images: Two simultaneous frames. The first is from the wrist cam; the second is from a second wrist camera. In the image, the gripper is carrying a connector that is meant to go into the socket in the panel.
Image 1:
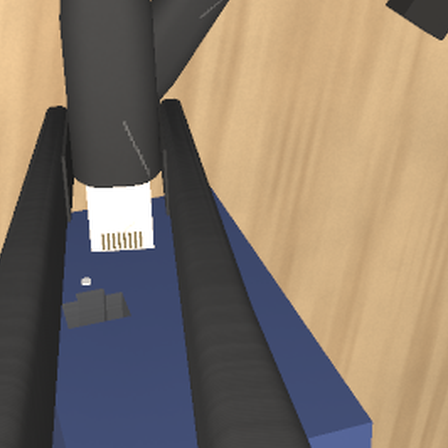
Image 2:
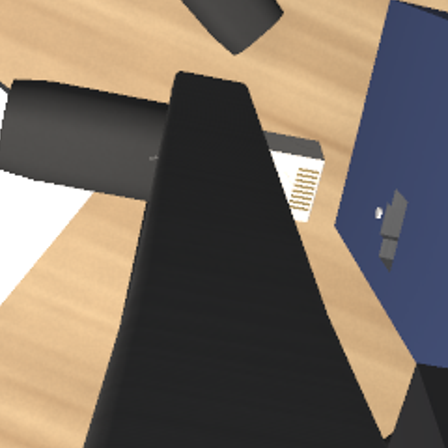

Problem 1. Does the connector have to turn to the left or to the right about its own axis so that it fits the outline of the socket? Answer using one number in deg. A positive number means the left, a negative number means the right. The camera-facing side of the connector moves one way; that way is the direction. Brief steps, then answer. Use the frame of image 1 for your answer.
Across its leading end, its midline runs from (92, 242) to (153, 238)
Matched to the socket, that would run from (92, 246) to (151, 234)
So it's rolled about 14° to the left
Answer: -14

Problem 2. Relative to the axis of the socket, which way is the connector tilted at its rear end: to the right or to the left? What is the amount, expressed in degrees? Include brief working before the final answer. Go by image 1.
Leading end at (122, 240)
30 mm back along its center line: (111, 97)
If it were straight, that would be at (116, 96)
The difference has a component of 4.7 px to the left
At about 5.56 px/mm, that's 4.7 / 5.56 = 0.8 mm
Its rear end leans asin(0.8 / 30) = 2° that way, so its leading end points to the right
Answer: left, 2°

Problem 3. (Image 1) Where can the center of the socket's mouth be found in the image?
(95, 309)

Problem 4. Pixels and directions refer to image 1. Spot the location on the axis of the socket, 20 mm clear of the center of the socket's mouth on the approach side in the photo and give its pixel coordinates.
(91, 220)

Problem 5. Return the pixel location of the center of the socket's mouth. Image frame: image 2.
(392, 229)

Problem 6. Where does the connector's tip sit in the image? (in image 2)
(314, 181)

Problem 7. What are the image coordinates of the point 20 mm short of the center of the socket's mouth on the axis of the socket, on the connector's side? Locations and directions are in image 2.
(279, 205)

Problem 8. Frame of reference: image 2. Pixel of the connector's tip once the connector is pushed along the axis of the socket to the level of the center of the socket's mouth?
(403, 201)

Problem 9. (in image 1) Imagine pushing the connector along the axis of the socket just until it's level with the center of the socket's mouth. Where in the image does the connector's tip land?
(125, 308)

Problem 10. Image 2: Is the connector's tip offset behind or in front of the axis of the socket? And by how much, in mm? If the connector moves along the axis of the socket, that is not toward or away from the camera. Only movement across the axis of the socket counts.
in front, 2.8 mm

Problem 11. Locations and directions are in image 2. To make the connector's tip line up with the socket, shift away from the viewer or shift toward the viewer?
away
